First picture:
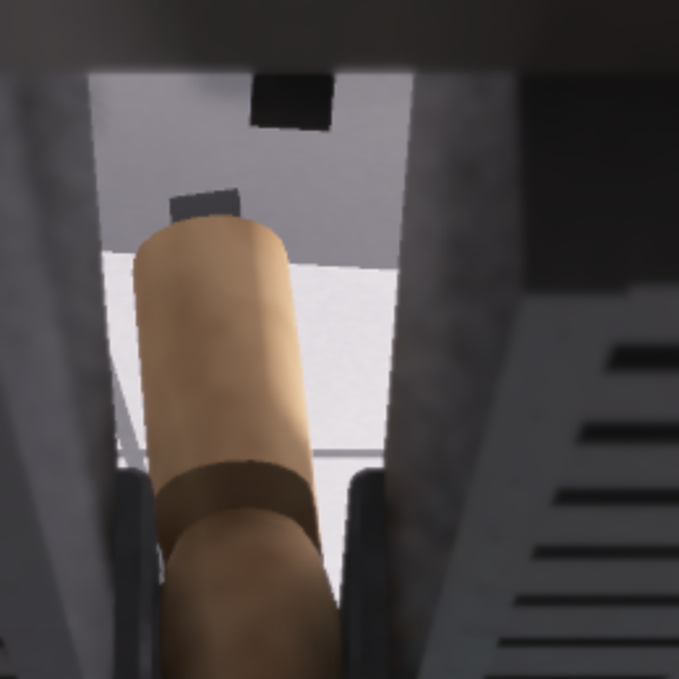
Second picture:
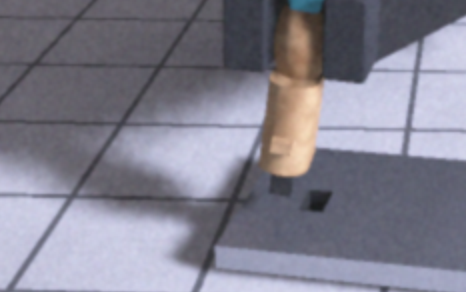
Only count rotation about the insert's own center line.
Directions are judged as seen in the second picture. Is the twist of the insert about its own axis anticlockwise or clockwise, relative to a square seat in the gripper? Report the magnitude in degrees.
6° anticlockwise

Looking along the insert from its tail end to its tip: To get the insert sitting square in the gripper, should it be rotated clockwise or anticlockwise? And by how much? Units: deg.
6° clockwise
